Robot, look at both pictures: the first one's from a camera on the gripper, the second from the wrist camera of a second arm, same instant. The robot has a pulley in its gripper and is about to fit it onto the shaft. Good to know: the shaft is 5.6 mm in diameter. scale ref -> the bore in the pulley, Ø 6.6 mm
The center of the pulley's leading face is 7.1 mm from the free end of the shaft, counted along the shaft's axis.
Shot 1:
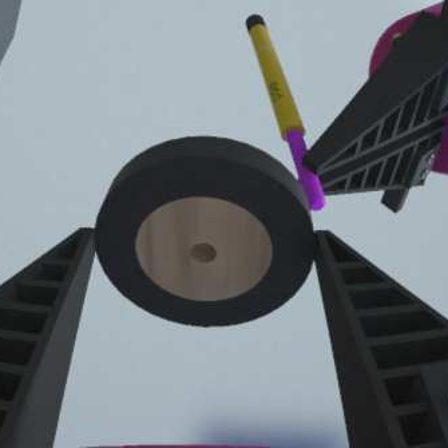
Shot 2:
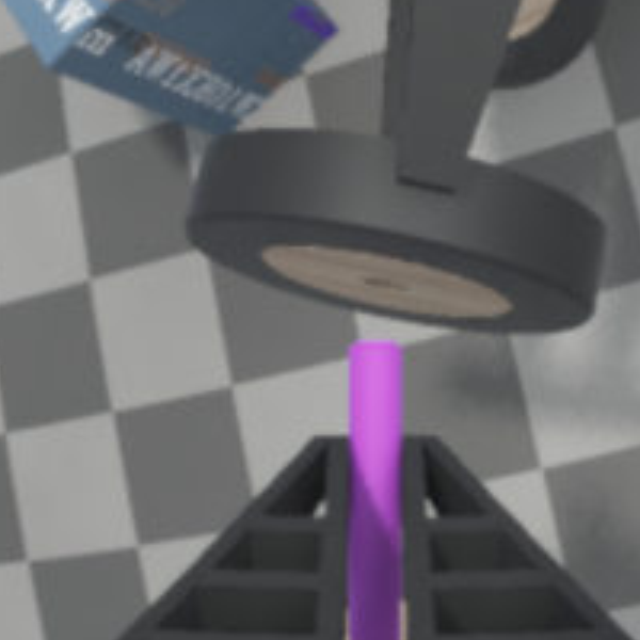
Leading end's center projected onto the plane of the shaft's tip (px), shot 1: (204, 207)
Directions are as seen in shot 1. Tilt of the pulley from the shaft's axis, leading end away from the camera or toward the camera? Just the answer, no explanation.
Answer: Away
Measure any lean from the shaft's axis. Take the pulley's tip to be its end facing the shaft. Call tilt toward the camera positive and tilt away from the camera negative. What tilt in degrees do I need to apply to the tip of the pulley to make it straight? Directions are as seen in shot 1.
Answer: +14.1°
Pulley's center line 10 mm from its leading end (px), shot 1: (203, 250)
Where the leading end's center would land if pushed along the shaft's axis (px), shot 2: (385, 338)
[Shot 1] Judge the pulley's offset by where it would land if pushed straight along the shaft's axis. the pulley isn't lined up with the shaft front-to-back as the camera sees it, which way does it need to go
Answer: back, away from the camera
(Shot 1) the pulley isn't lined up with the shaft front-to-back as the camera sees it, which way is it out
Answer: forward, toward the camera
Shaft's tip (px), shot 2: (375, 340)
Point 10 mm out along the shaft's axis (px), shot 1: (325, 232)
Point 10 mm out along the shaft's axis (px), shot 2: (375, 246)
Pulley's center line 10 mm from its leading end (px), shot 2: (400, 213)
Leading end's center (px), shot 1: (206, 226)
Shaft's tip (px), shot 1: (317, 206)
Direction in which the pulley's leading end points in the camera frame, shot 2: [-0.21, 0.90, -0.38]
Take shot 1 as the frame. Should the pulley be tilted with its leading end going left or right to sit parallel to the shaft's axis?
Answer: Left
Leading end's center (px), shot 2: (385, 284)
